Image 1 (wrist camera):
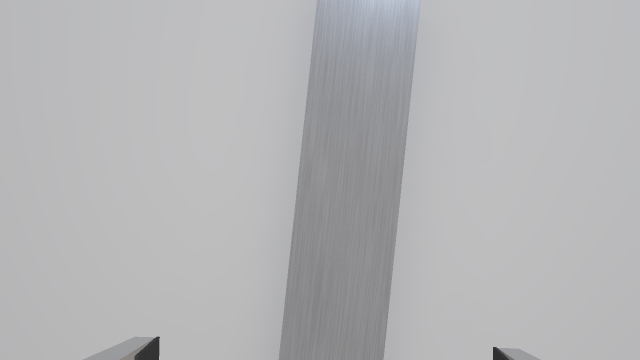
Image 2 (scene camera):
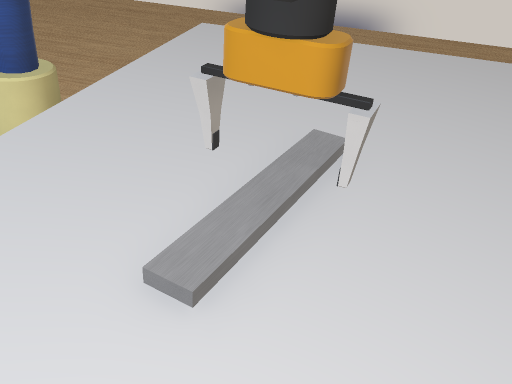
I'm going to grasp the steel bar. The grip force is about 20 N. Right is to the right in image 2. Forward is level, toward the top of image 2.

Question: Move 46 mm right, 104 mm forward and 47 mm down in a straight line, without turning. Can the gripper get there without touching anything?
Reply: No
